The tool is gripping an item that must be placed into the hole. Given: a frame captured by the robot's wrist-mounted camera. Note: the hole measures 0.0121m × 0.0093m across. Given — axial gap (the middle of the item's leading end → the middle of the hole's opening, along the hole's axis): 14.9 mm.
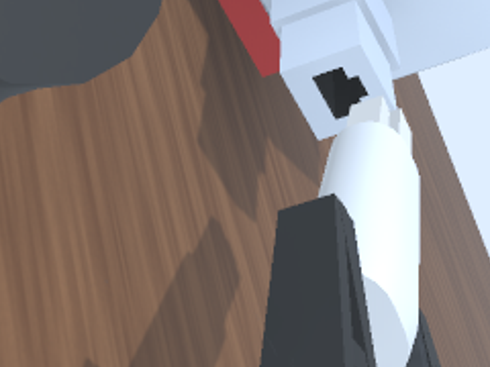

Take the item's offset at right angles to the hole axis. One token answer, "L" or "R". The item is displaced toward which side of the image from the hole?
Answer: R
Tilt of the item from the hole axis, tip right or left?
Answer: right
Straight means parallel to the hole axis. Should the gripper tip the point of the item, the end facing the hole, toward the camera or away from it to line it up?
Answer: Toward the camera
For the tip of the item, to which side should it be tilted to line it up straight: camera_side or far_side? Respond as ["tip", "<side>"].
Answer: ["tip", "camera_side"]
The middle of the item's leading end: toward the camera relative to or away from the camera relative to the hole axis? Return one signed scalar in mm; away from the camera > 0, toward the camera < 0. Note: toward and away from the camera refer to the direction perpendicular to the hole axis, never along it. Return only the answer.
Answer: -4.2
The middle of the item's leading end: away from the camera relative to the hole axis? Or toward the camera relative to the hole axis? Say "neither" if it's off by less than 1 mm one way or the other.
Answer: toward
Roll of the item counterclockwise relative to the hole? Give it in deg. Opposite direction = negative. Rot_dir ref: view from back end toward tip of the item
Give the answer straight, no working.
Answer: 0
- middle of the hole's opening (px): [338, 93]
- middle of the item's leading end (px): [379, 128]
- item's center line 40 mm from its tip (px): [363, 254]
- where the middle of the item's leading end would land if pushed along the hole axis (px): [372, 76]
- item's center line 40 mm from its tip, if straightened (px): [407, 340]
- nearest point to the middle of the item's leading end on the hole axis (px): [342, 147]
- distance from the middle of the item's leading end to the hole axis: 8.5 mm
